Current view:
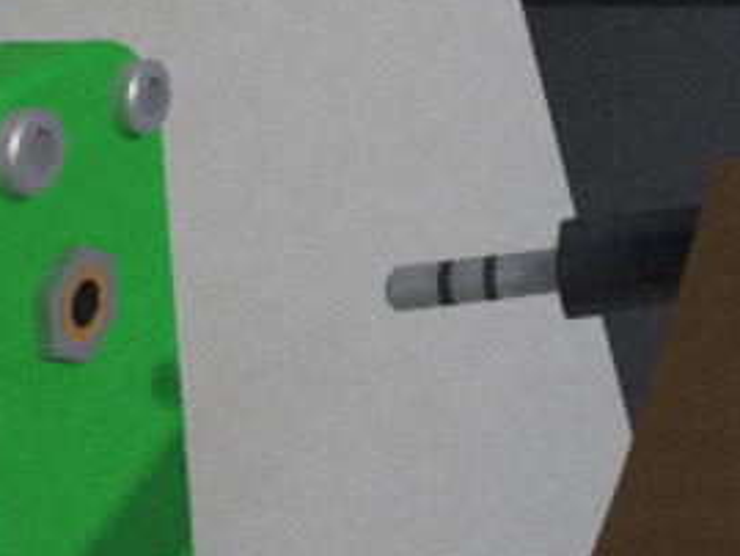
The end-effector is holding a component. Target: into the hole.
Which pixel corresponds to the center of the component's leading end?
(390, 289)
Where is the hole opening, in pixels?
(85, 303)
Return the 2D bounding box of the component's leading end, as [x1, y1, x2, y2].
[385, 274, 395, 305]
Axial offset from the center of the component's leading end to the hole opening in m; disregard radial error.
0.0245 m
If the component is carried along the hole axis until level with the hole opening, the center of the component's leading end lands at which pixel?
(84, 295)
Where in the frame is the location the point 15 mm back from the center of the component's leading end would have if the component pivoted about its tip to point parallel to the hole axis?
(577, 286)
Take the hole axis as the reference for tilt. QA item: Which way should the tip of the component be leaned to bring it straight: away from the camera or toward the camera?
The tip should be leaned 2.7° away from the camera.
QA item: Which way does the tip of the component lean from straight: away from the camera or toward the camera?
The tip leans 2.7° toward the camera.
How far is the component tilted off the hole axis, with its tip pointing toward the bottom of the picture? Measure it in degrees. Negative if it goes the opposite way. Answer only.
5.6
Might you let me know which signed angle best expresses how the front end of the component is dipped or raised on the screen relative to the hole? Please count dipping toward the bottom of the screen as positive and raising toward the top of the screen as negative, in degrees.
+5.6°
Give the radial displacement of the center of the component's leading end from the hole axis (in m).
0.0007
